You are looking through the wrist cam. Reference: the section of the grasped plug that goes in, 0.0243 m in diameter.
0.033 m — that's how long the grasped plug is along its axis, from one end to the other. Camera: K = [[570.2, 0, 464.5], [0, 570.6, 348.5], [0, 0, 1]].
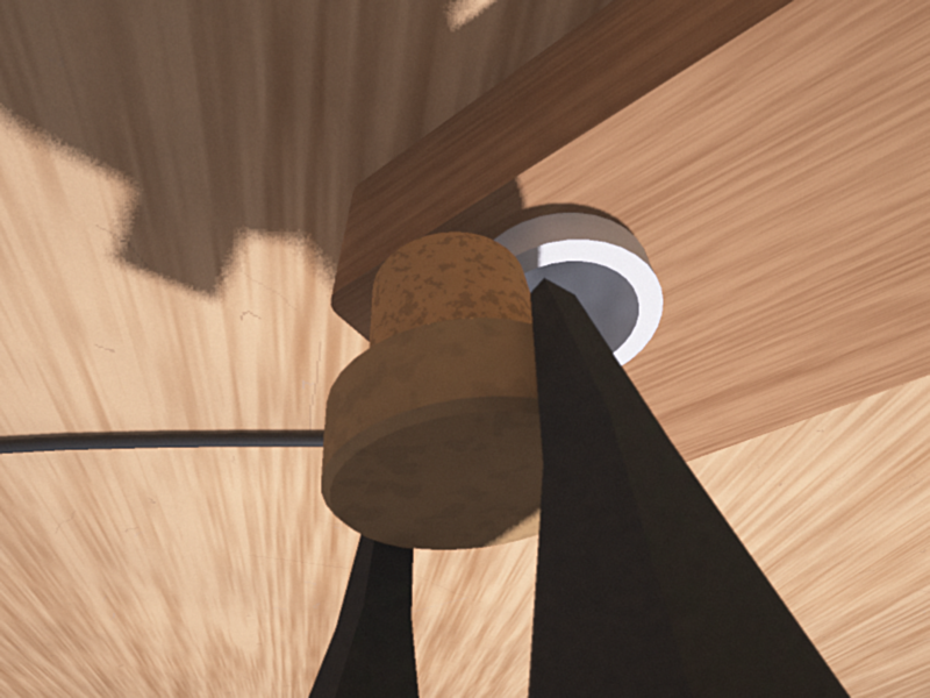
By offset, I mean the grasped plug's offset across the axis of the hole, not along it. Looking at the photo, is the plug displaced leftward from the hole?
Yes

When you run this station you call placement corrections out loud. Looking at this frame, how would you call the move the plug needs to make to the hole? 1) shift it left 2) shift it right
2

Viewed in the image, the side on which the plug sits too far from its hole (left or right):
Left

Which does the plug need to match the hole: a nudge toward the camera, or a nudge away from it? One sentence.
It needs a nudge away from the camera.

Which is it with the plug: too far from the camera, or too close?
Too close to the camera, 11.0 mm.

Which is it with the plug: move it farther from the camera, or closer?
Move it farther from the camera, 11.0 mm.

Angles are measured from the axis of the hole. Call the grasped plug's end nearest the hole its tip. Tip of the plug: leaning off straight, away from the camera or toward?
Toward

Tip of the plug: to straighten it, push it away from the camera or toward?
Away

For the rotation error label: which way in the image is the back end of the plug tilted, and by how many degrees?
Right, 3°

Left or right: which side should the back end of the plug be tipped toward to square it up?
Left

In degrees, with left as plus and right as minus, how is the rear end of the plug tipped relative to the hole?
-3°
